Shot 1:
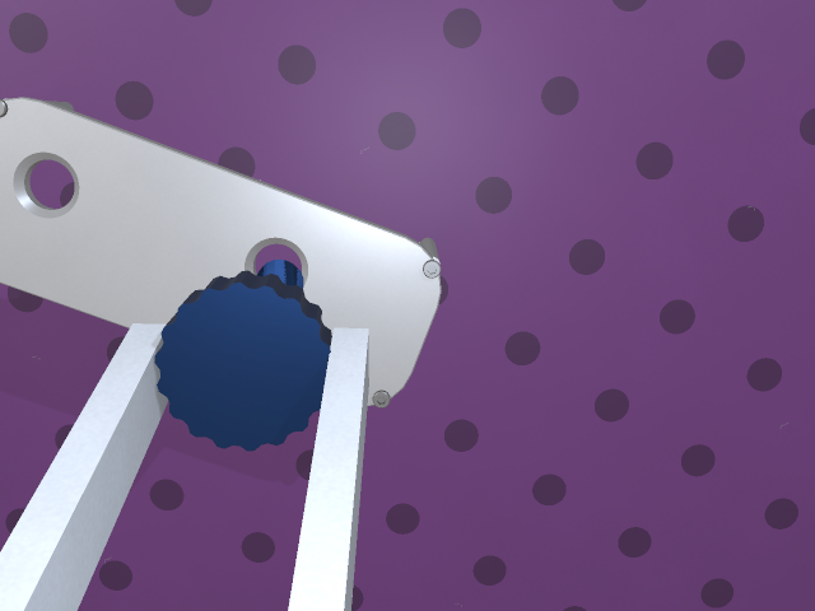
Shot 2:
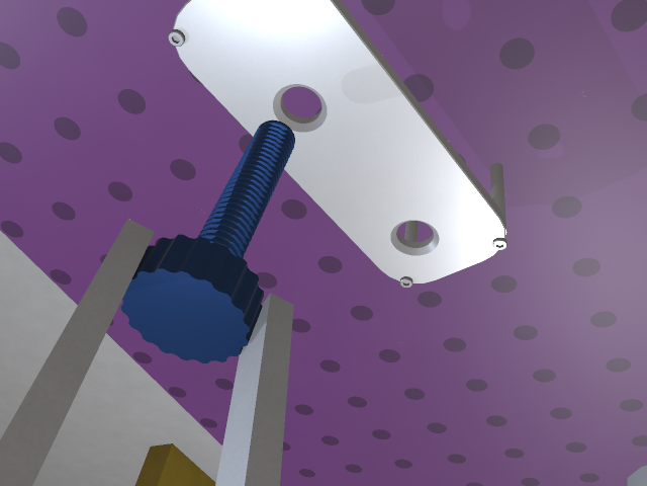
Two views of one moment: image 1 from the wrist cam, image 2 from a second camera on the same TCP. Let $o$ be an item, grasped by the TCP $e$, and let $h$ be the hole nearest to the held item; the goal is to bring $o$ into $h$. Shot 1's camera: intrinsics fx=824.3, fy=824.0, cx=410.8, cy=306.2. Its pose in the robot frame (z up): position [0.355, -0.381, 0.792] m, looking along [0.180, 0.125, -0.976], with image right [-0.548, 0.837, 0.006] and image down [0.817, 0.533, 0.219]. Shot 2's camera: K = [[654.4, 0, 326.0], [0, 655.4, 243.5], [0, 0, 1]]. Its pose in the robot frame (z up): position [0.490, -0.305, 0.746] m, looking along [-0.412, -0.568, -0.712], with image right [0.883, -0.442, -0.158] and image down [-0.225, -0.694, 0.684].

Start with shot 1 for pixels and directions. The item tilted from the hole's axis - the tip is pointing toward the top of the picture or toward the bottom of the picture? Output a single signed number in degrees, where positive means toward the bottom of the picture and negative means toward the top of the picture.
0

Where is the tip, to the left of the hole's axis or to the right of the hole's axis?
right

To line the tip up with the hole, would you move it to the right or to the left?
left

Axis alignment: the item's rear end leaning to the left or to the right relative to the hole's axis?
right

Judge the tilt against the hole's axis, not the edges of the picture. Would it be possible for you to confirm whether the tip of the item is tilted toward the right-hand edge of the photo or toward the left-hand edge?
It is tilted toward the left-hand edge.

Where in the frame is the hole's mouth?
(276, 269)

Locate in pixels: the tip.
(280, 282)

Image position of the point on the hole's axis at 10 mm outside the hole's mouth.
(270, 276)

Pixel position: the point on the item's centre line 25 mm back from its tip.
(270, 304)

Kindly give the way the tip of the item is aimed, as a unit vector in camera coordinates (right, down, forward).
[-0.07, -0.22, 0.97]

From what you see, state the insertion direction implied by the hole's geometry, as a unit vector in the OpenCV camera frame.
[-0.01, -0.22, 0.98]

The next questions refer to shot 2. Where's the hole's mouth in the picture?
(299, 108)

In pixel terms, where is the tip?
(276, 136)

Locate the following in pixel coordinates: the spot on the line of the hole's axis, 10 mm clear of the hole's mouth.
(293, 126)

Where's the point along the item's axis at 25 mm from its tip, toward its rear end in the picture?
(251, 186)

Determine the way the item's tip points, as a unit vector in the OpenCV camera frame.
[0.21, -0.65, 0.73]

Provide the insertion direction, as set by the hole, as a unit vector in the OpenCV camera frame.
[0.16, -0.68, 0.71]

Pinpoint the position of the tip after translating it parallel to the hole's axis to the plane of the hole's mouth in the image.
(289, 102)

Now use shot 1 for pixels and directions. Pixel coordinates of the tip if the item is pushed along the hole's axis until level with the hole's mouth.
(290, 269)
